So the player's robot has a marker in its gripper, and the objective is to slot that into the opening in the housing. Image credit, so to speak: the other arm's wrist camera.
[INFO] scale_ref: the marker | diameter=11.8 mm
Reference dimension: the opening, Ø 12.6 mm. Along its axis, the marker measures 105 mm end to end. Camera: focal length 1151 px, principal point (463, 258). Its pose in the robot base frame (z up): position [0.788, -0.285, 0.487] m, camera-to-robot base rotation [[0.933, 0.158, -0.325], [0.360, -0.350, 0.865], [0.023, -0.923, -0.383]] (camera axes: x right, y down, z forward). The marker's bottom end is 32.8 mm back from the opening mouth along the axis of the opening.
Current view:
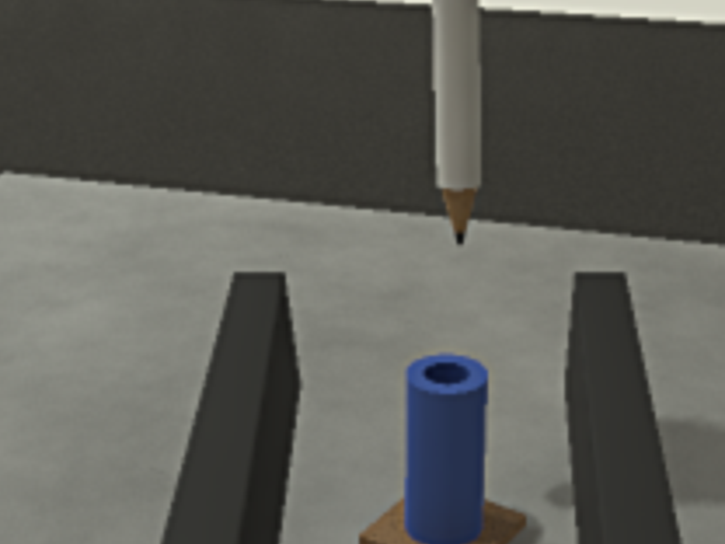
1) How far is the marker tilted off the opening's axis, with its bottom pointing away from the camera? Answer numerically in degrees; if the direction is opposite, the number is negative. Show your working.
If it were straight, the marker would be seen about 68° from end-on
It's seen about 74° from end-on
Its tail end leans 74 - 68 = 6° farther from the camera, so its bottom points closer to the camera
So: -6
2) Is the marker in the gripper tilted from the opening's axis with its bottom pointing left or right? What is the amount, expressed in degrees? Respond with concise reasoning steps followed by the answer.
Bottom at (460, 245)
50 mm back along its center line: (457, 57)
If it were straight, that would be at (464, 61)
The difference has a component of 7.6 px left
At about 3.94 px/mm, that's 7.6 / 3.94 = 1.9 mm
Its tail end leans asin(1.9 / 50) = 2° that way, so its bottom points right
So: 2° right
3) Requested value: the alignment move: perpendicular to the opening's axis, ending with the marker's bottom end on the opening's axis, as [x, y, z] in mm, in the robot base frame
[1.3, -11.4, 0.0]
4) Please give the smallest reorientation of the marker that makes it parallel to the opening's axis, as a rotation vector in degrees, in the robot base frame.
[5, 4, 0]
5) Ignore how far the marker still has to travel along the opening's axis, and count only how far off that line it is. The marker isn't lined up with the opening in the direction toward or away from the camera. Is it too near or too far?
Too far
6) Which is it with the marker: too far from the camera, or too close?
Too far from the camera, 11.1 mm.
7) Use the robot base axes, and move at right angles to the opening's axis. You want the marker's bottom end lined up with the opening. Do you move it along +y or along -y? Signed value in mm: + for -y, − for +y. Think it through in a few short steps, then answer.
Move right ≈ -2.9 mm, along [0.93, 0.36, 0.00]
Move farther from the camera ≈ -11.1 mm, along [-0.36, 0.93, 0.00]
y: -2.9 × 0.36 + -11.1 × 0.93 = -11.4 mm
So: 11.4
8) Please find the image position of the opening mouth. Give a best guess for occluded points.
(446, 373)
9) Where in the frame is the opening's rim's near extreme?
(446, 384)
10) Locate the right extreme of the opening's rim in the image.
(470, 373)
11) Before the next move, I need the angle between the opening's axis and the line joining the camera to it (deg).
62
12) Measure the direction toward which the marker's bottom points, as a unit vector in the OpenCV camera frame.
[0.02, 0.96, 0.29]
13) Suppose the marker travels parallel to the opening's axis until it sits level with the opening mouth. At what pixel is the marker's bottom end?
(457, 354)
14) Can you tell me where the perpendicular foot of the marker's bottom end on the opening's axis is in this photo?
(448, 261)
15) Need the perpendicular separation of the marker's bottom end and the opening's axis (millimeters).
11.4
